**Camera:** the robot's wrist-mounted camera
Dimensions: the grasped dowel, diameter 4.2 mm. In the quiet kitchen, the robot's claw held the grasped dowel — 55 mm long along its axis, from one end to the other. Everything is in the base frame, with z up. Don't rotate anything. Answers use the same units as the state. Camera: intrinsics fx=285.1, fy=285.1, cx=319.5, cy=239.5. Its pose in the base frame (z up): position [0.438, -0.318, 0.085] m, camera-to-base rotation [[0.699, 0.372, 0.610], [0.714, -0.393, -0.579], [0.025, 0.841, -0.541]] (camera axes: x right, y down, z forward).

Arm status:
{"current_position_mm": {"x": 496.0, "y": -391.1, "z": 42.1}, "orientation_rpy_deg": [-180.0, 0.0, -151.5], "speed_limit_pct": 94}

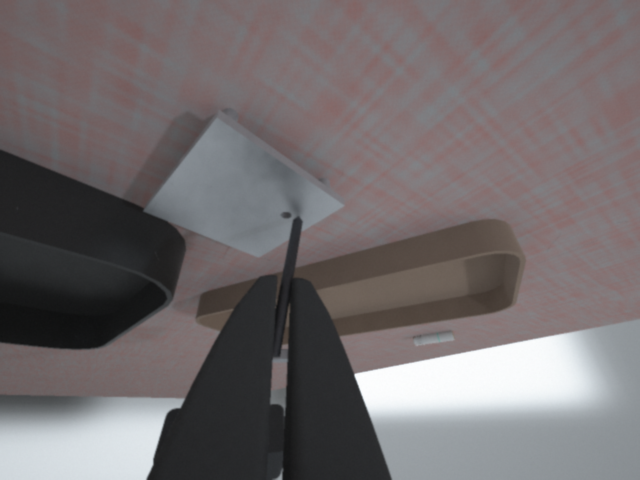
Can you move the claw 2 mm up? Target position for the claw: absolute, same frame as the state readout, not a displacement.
{"x": 496.0, "y": -391.1, "z": 44.1}

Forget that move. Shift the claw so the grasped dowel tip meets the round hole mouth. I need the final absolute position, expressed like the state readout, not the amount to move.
{"x": 491.8, "y": -394.1, "z": 41.9}
